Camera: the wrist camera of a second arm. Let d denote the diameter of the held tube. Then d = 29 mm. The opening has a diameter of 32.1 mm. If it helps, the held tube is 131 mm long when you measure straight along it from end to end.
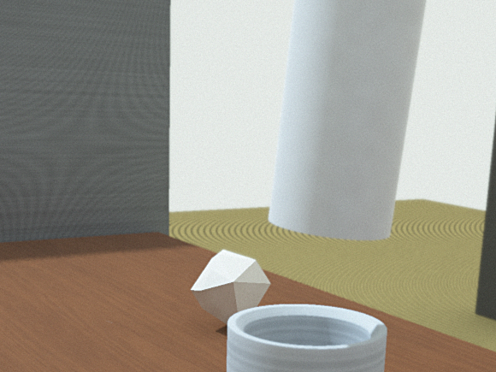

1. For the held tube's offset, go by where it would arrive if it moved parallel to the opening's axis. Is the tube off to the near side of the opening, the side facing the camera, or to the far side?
near

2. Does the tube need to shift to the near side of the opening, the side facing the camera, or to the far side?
far

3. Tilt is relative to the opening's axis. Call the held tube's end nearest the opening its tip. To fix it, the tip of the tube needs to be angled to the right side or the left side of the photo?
It needs to be angled to the right side.

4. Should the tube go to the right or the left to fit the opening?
It should go to the left.

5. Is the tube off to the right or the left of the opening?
It's off to the right.

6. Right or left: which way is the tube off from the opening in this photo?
It's off to the right.
